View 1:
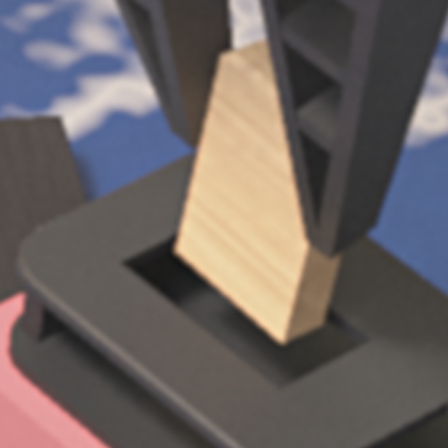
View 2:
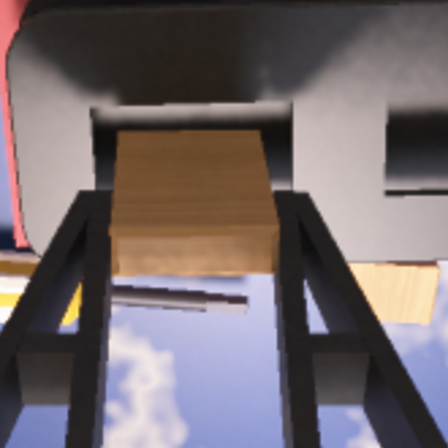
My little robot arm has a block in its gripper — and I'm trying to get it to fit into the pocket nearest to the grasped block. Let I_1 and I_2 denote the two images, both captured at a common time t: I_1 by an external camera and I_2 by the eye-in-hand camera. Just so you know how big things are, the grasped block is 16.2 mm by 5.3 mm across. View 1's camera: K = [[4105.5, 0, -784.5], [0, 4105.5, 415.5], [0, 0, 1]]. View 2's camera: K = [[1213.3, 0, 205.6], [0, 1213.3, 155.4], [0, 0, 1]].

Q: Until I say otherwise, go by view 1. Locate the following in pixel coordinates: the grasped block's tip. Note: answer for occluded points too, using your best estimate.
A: (247, 292)

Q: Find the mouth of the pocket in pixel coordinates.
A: (244, 301)

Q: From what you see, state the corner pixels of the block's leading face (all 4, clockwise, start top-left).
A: (185, 257), (213, 245), (309, 328), (281, 340)

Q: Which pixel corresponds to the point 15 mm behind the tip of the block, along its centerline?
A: (274, 181)

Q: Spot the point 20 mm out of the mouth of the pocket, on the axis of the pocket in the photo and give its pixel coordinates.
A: (271, 151)

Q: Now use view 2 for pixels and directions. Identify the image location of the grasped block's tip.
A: (188, 149)

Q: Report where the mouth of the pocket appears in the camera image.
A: (193, 154)

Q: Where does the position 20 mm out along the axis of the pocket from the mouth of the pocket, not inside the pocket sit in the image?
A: (193, 233)

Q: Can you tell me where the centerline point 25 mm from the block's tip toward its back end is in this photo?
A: (194, 243)

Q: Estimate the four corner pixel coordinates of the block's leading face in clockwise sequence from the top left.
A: (125, 135), (251, 134), (251, 164), (126, 165)

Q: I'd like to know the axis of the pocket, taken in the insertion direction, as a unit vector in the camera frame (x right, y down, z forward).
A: [-0.01, -0.41, 0.91]

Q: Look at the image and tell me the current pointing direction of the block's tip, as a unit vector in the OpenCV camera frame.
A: [-0.04, -0.37, 0.93]

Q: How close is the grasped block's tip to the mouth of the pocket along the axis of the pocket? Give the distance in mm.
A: 0.4 mm

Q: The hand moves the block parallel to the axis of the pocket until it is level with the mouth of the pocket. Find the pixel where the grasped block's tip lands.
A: (188, 148)

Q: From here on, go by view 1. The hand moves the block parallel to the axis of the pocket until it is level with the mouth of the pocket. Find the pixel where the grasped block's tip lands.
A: (246, 295)

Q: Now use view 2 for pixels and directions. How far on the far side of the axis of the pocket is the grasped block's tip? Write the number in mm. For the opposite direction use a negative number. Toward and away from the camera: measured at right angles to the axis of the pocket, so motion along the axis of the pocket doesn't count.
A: -0.8

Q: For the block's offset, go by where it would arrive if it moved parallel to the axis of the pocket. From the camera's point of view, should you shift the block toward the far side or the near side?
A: The far side

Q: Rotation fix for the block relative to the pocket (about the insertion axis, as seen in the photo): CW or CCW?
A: CCW

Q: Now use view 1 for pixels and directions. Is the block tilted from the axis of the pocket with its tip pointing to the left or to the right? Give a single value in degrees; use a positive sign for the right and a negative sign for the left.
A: -2.7

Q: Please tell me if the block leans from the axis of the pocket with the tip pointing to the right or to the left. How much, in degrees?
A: left, 2.7°
